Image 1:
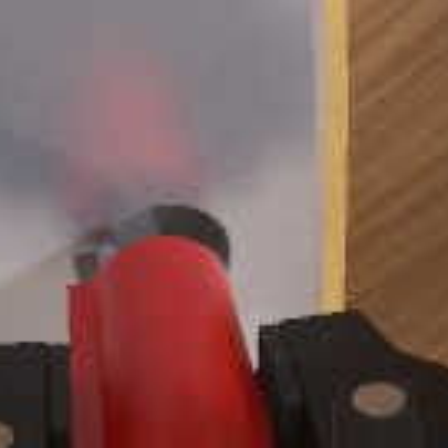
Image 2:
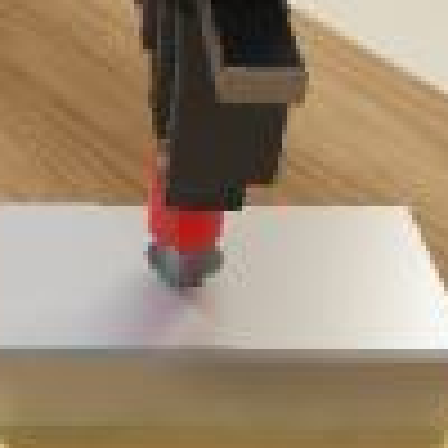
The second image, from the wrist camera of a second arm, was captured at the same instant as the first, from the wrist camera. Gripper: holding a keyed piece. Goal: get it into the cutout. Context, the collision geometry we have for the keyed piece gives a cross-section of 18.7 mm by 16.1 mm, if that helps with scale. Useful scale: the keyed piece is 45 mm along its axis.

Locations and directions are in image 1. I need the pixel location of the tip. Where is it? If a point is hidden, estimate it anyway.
[158, 291]
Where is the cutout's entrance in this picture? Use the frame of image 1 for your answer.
[164, 262]
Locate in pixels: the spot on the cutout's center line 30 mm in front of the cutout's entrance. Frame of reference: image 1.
[193, 409]
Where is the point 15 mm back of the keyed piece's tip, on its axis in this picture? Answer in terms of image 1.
[172, 364]
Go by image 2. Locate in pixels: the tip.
[184, 228]
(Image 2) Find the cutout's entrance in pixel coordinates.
[184, 255]
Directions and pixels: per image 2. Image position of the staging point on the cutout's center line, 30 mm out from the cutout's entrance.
[197, 137]
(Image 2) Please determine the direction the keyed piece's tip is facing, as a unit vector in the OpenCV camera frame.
[-0.02, 0.83, 0.55]
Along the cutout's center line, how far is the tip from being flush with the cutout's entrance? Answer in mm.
8.1 mm
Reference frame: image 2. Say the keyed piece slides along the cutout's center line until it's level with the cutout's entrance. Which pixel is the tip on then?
[180, 259]
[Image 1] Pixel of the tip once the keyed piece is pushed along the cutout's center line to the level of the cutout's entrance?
[152, 257]
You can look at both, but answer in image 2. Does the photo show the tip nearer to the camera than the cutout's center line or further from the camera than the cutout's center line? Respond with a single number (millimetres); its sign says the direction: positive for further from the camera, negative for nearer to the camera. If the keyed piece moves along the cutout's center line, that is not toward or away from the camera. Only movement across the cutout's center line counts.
-1.6
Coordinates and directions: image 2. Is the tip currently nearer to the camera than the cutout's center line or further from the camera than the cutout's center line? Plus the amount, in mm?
1.6 mm nearer
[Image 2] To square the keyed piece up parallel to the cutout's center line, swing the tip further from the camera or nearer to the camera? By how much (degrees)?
0 degrees
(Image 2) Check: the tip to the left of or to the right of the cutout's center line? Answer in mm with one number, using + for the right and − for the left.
-0.7
